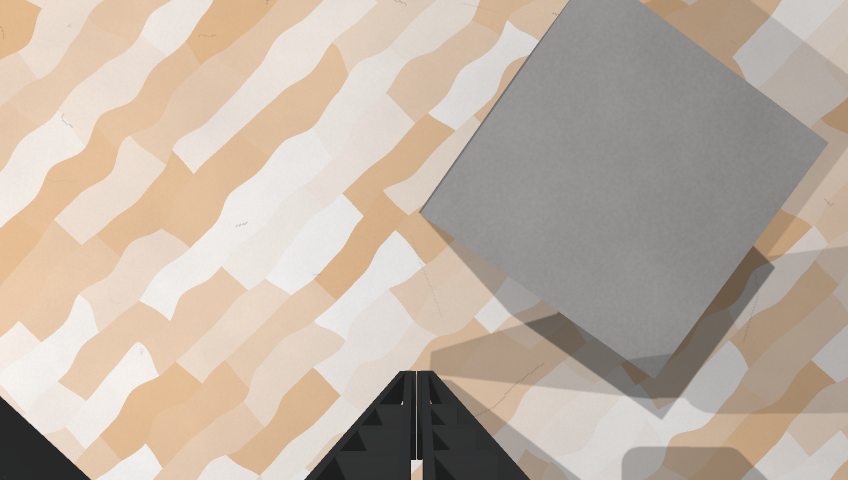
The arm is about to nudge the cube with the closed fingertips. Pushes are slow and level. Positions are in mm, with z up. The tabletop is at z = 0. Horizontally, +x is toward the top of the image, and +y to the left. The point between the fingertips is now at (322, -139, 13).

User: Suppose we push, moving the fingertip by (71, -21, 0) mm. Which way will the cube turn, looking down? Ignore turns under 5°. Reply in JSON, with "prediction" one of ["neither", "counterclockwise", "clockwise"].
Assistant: {"prediction": "clockwise"}
